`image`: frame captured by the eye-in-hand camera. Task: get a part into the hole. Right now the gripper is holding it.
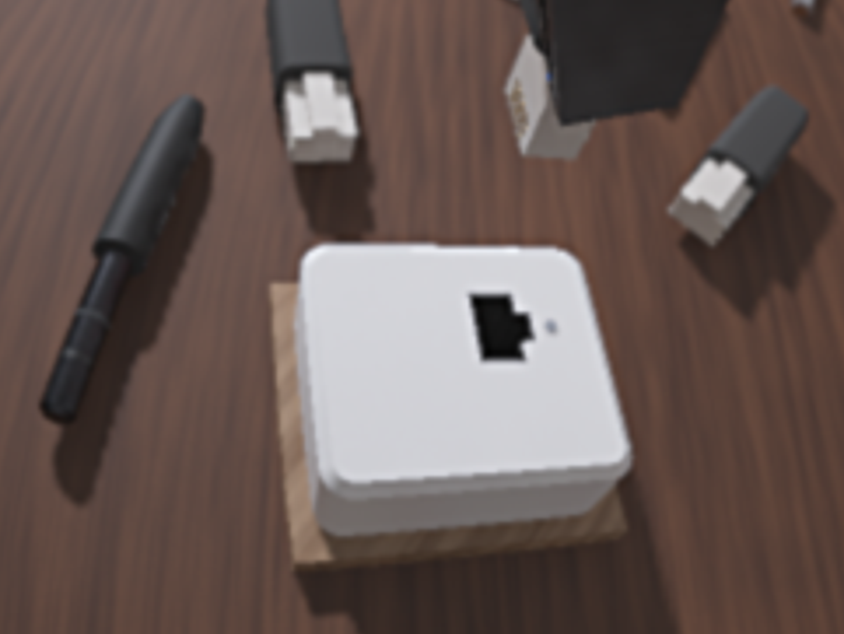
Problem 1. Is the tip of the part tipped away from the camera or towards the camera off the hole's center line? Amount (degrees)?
towards, 1 degree
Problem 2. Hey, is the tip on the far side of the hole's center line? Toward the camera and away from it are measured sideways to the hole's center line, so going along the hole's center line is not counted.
yes
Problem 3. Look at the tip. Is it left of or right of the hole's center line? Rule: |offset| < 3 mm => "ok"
left
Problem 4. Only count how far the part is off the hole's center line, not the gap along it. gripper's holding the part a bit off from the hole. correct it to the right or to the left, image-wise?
to the right
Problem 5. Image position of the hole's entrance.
[496, 326]
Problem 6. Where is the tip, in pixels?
[539, 124]
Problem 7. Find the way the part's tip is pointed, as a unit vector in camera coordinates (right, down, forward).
[-0.38, 0.50, 0.78]
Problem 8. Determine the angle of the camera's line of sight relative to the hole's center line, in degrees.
36 degrees
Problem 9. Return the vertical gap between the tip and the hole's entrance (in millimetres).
35 mm
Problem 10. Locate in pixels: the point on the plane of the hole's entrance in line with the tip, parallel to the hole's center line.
[468, 286]
